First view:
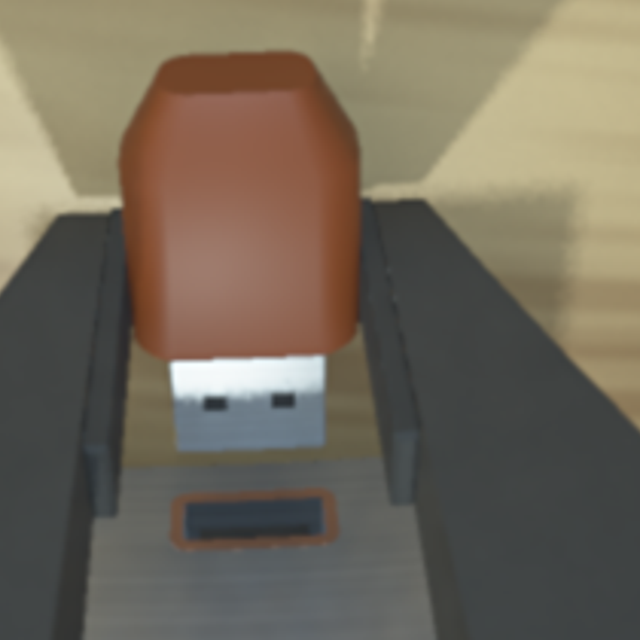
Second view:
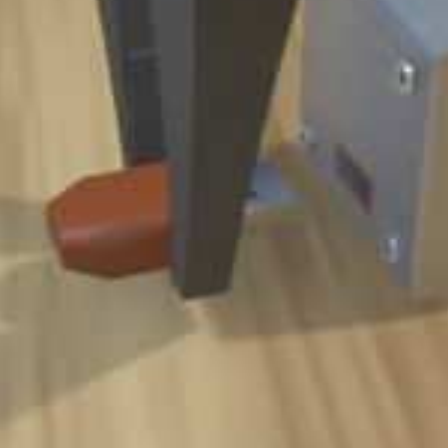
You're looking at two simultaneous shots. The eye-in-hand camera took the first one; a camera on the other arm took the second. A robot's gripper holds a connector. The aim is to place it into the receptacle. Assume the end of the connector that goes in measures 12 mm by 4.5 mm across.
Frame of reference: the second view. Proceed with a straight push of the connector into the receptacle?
Yes. It's lined up and straight, so guide it straight in.
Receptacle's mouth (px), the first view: (254, 519)
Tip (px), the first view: (250, 432)
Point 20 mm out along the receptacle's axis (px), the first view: (247, 352)
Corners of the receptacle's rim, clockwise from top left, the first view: (183, 502), (322, 496), (326, 535), (183, 541)
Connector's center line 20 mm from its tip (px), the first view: (242, 239)
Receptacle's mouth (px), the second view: (353, 177)
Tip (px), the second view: (282, 191)
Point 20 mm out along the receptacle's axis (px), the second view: (224, 202)
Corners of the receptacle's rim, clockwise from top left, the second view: (338, 143), (372, 185), (370, 213), (336, 169)
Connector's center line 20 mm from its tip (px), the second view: (150, 217)
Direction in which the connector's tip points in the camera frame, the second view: [0.97, -0.19, 0.17]
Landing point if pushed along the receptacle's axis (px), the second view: (353, 177)
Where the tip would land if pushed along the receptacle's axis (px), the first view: (254, 519)
